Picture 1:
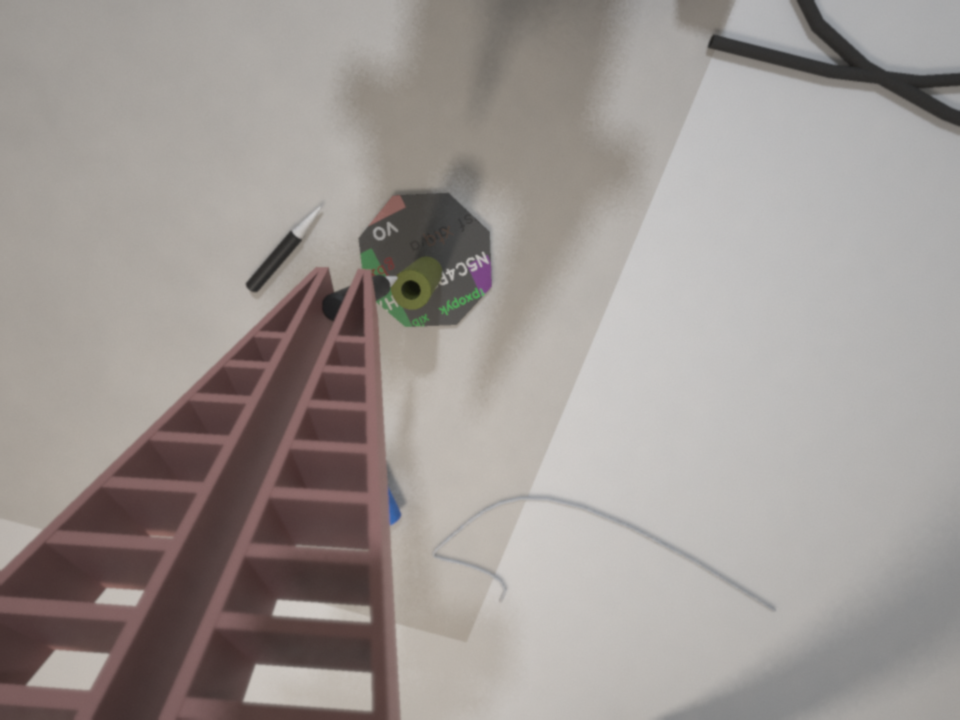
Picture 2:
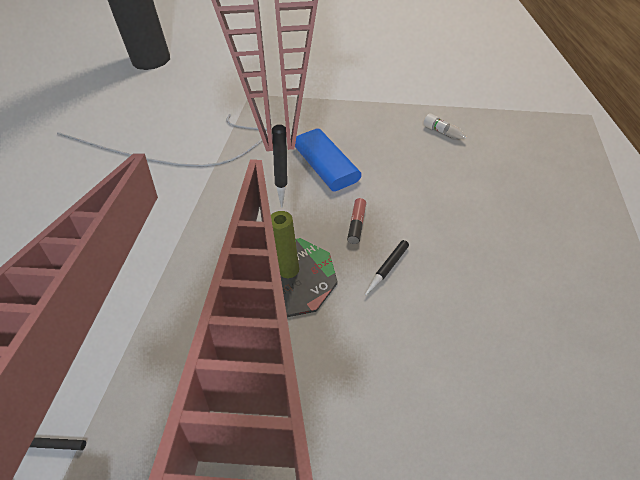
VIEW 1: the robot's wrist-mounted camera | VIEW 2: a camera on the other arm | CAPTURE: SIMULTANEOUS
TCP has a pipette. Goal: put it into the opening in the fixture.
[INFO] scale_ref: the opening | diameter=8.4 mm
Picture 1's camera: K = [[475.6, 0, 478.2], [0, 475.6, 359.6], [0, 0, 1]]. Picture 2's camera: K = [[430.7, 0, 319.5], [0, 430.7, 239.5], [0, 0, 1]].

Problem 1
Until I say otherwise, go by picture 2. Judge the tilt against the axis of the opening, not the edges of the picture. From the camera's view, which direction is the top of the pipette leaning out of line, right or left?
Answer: Right
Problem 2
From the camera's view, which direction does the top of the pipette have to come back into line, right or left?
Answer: Left
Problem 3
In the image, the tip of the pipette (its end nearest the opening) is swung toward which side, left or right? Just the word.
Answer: left
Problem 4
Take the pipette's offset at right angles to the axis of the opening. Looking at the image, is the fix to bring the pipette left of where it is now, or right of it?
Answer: The fix is to bring it left.
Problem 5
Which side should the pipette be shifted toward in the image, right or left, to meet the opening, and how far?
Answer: Left, 2 mm
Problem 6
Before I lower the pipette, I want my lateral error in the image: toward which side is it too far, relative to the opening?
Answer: The right.
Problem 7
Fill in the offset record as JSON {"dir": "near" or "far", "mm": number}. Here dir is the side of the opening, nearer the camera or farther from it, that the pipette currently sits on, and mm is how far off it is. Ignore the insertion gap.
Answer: {"dir": "near", "mm": 8}
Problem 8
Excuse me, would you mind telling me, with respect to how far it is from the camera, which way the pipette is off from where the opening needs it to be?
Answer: Too near the camera
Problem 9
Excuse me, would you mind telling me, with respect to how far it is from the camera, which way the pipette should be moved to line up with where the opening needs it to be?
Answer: Farther from the camera
